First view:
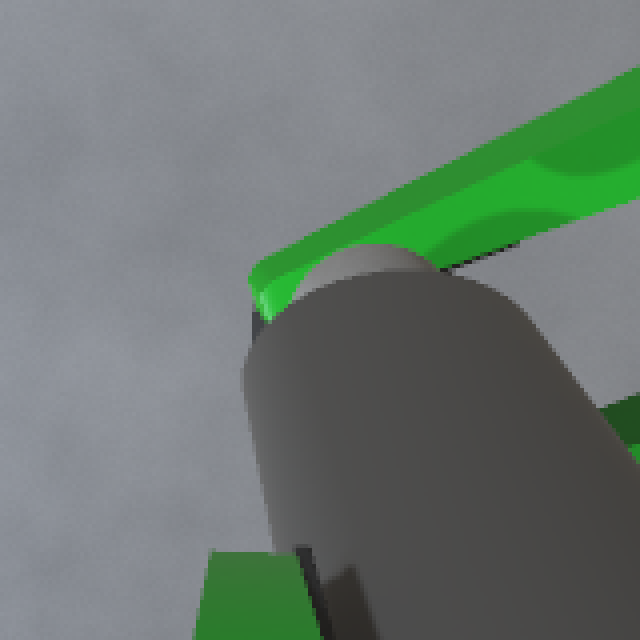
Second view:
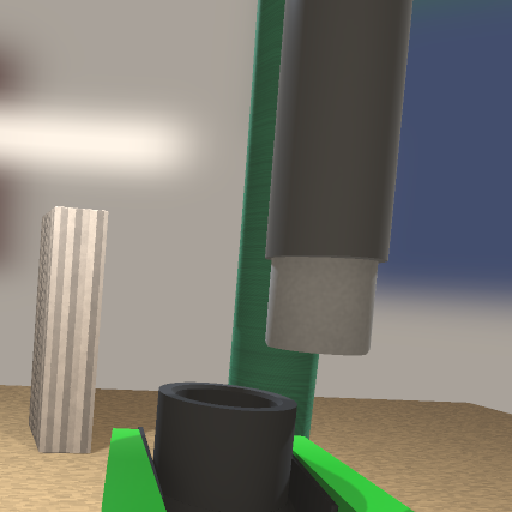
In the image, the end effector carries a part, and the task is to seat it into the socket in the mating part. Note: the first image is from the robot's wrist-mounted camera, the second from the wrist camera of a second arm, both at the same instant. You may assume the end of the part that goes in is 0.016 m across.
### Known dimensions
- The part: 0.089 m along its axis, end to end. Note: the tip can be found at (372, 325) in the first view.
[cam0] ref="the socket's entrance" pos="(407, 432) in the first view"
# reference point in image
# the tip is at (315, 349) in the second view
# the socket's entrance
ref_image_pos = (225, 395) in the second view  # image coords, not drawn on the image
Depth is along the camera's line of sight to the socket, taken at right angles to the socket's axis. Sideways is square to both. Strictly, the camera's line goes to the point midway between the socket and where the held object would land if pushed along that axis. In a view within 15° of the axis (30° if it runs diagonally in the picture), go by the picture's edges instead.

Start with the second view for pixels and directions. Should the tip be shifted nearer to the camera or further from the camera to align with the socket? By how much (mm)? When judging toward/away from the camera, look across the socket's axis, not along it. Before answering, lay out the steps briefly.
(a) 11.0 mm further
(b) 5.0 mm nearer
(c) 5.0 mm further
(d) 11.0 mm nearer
The second view: tip at (315, 349), socket at (225, 395)
The first view: tip at (372, 325), socket at (407, 432)
Let g be the gap along the axis, d the offset away from the second view's camera, and s the offset to the right in the second view
s ≈ 13.2 mm
In the second view it looks 9.3 mm out along the axis: 0.98 g + 0.18 d - 0.01 s = 9.3
In the first view it looks 1.3 mm across the axis (right is positive): -0.9 d + 0.44 s = 1.3
Solving: g = 8.7 mm, d = 5.0 mm
Final answer: b

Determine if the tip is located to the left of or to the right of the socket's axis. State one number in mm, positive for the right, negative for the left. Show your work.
Tip at (315, 349), socket at (225, 395)
Gap along the axis ≈ 8.7 mm
Pushed straight in, it lands at (310, 400)
Its miss has a component of 84.5 px to the right
Scale that way ≈ 6.38 px/mm
Offset = 84.5 / 6.38 = 13.2 mm
Final answer: +13.2
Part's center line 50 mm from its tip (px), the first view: (465, 531)
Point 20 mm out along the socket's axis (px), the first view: (441, 504)
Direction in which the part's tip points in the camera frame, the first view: [0.00, -0.23, 0.97]
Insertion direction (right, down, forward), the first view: [0.00, -0.22, 0.98]
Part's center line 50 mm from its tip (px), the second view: (342, 37)
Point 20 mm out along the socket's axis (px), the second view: (236, 275)
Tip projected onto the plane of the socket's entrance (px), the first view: (360, 301)
